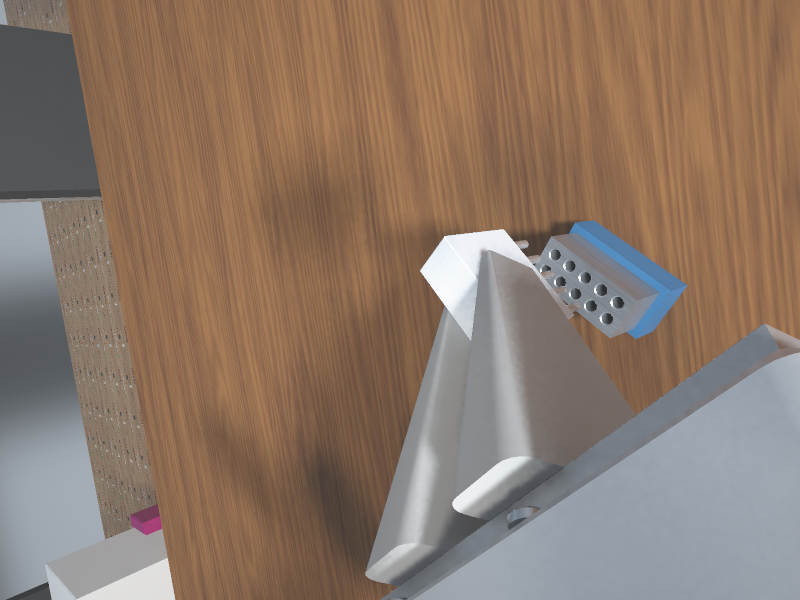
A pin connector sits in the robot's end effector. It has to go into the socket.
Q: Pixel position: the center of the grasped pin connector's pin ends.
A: (543, 281)

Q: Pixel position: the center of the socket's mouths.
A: (580, 286)

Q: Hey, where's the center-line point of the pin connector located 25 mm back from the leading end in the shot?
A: (479, 296)

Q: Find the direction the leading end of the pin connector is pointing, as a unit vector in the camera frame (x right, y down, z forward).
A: [0.72, -0.15, 0.68]

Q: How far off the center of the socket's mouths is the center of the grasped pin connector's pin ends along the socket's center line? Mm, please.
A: 10.0 mm

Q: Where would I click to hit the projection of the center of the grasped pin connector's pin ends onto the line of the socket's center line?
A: (558, 291)

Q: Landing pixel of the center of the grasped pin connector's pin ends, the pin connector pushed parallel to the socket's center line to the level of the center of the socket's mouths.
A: (565, 276)

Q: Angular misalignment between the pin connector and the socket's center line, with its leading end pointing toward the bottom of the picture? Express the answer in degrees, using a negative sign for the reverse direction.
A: 0.1

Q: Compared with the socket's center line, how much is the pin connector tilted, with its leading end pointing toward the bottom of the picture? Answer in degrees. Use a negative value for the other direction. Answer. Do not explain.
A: 0.1

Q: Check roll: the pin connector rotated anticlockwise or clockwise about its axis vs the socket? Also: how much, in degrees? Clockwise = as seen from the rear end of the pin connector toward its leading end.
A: clockwise, 12.1 degrees

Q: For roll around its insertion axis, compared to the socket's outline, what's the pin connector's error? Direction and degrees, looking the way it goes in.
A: Clockwise 12.1°

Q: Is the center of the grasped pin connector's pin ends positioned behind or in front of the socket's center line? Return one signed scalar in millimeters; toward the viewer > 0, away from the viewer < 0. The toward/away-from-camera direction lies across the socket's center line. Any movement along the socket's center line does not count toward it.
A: -3.3

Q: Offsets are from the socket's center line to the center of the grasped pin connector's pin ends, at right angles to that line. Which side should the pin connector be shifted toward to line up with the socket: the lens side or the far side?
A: the lens side
